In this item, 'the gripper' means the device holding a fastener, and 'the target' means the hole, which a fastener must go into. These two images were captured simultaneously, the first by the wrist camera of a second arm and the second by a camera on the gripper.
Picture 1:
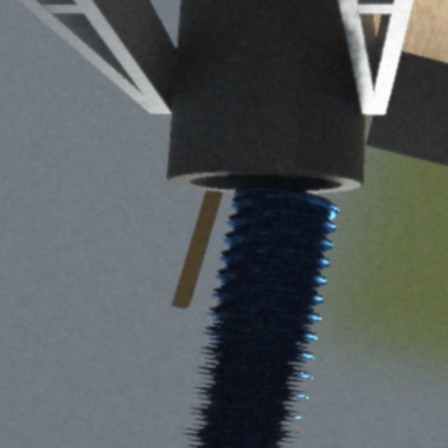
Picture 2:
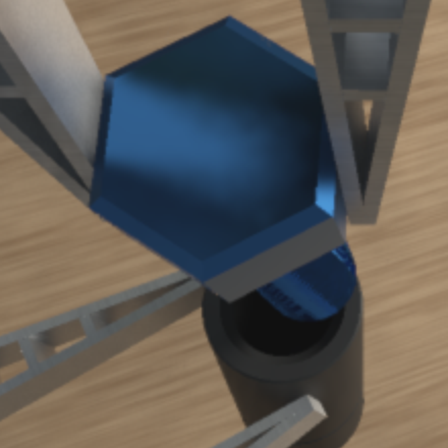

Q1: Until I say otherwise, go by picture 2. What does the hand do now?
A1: Tilt the fastener's rear end 6° right and 9° to the far side, pivoting on its tip. Move the fastener 6 mm left and 3 mm to the near side. Then slide it straight in.
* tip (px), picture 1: (287, 199)
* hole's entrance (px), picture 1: (267, 183)
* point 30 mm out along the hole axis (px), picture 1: (255, 412)
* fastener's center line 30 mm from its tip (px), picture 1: (244, 418)
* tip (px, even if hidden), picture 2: (311, 276)
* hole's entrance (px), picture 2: (282, 304)
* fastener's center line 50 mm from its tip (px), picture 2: (262, 207)
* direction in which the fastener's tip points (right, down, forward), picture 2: [0.01, 0.27, 0.96]
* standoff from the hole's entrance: 2 mm
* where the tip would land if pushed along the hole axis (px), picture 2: (312, 279)
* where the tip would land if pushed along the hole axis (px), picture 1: (287, 189)
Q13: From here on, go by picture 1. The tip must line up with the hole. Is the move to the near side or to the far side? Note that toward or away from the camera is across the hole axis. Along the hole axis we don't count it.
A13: near side
